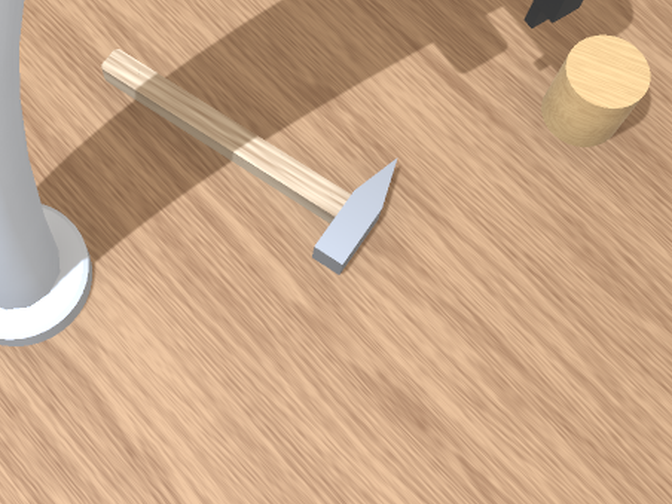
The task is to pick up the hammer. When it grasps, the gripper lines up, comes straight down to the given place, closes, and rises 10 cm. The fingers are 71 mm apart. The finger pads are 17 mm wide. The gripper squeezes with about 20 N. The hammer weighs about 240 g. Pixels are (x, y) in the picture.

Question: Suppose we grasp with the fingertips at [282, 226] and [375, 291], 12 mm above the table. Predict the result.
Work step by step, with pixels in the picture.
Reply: Way in: clear.
The fingers overlap it by 9 mm from their tips.
Width at the pads: 20 mm
Once gripped, the pads press on it head-on.
Weight: about 240 g
Center of mass: [336, 209], 33 mm horizontally from the middle of where it's gripped
The pads can hold that.
Answer: It's held firmly, and lifts cleanly.
